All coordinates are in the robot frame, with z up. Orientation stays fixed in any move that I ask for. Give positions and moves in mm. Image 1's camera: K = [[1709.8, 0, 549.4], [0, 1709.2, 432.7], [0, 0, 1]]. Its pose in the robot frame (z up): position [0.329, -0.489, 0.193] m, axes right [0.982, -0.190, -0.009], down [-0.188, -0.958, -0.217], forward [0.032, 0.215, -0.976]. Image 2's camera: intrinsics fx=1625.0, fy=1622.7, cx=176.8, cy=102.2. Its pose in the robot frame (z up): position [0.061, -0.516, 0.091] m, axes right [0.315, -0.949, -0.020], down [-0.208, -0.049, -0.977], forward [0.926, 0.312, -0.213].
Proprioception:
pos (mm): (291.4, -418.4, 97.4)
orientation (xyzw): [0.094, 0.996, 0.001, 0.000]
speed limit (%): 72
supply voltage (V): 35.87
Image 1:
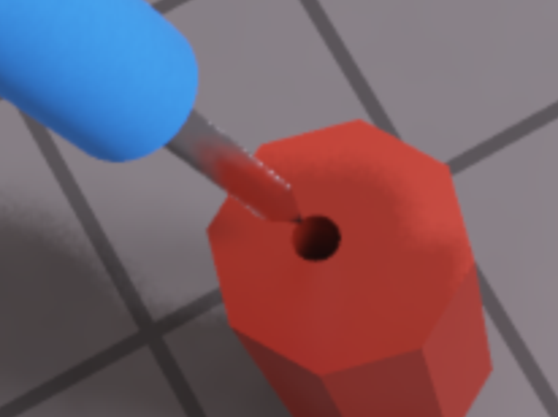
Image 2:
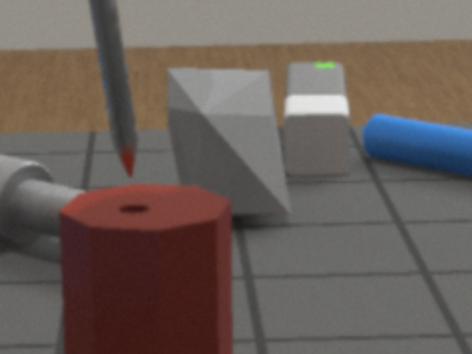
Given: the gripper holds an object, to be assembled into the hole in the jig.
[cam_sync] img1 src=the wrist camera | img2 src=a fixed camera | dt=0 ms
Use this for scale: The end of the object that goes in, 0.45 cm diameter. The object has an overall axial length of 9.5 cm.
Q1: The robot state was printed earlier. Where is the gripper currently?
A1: (291.4, -418.4, 97.4)
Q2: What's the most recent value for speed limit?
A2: 72%
